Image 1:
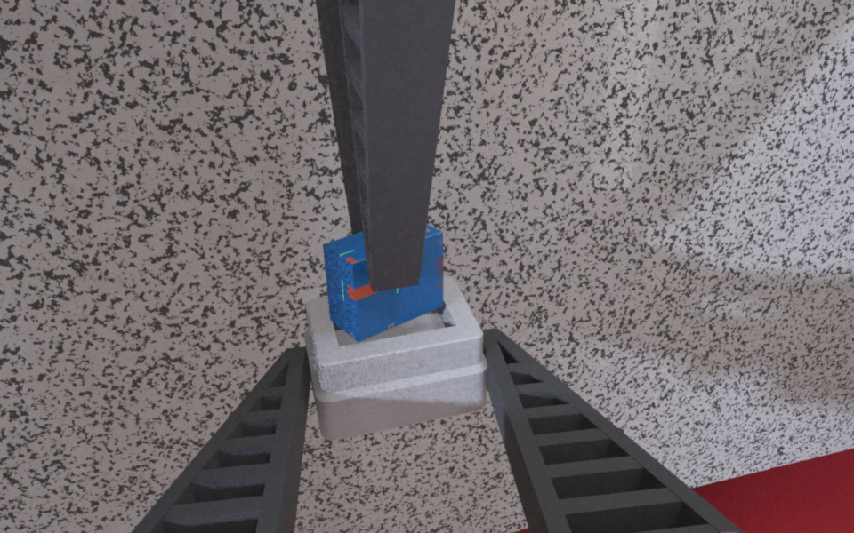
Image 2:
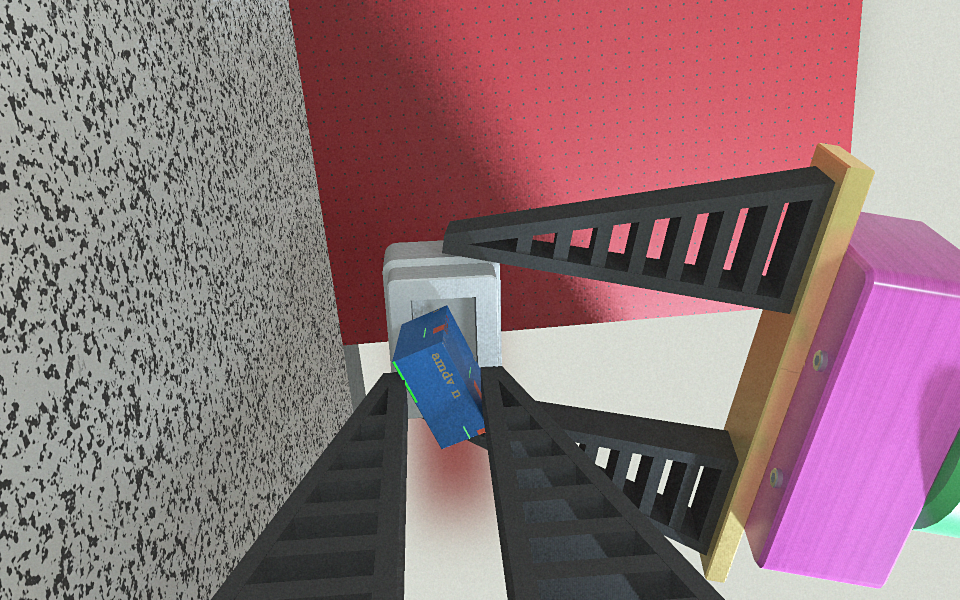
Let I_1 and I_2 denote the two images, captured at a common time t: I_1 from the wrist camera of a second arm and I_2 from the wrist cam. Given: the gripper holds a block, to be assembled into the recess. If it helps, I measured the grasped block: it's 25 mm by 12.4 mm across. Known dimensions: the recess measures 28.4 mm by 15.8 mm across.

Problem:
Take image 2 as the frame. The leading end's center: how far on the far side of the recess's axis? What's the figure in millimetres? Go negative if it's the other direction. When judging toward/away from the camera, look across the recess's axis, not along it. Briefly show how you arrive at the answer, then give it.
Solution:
Image 2: leading end at (446, 355), recess at (446, 350)
Image 1: leading end at (387, 313), recess at (391, 316)
Let g be the gap along the axis, d the offset away from image 2's camera, and s the offset to the right in image 2
s ≈ 0.1 mm
In image 2 it looks 1.4 mm out along the axis: 0.47 g + 0.88 d = 1.4
In image 1 it looks 0.8 mm out along the axis: 0.8 g - 0.12 d - 0.59 s = 0.8
Solving: g = 1.2 mm, d = 0.9 mm
=> 0.9
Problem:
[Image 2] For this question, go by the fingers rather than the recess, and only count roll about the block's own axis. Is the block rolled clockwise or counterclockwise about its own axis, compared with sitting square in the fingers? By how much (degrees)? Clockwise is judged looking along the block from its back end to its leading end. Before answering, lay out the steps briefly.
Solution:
Across its leading end, its midline runs from (424, 365) to (469, 346)
Square in the fingers, that would run from (421, 356) to (471, 355)
So it's rolled about 23° counterclockwise
=> 23° counterclockwise
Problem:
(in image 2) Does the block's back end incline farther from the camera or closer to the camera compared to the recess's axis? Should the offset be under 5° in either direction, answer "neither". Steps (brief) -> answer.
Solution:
Leading end at (446, 355)
20 mm back along its center line: (441, 396)
If it were straight, that would be at (449, 397)
The difference has a component of 1.8 px closer to the camera
At about 3.8 px/mm, that's 1.8 / 3.8 = 0.5 mm
Its back end leans asin(0.5 / 20) = 1° that way, so its leading end points farther from the camera
=> neither
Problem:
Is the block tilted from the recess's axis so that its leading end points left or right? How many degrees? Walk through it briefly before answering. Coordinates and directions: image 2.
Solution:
Leading end at (446, 355)
20 mm back along its center line: (441, 396)
If it were straight, that would be at (449, 397)
The difference has a component of 7.4 px left
At about 4.43 px/mm, that's 7.4 / 4.43 = 1.7 mm
Its back end leans asin(1.7 / 20) = 5° that way, so its leading end points right
=> 5° right
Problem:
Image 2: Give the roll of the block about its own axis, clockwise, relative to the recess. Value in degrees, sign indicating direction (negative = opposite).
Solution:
-23
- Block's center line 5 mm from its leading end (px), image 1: (386, 295)
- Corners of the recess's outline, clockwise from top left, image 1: (328, 307), (438, 289), (456, 325), (338, 346)
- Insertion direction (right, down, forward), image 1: [0.02, 0.84, 0.54]
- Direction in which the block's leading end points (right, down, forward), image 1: [0.02, 0.88, 0.47]
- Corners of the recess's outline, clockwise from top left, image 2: (410, 300), (475, 297), (479, 397), (417, 401)
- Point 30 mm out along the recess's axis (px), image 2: (450, 415)
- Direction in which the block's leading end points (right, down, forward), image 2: [0.01, -0.39, 0.92]
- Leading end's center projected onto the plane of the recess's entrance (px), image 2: (446, 353)
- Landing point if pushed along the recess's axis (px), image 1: (387, 317)
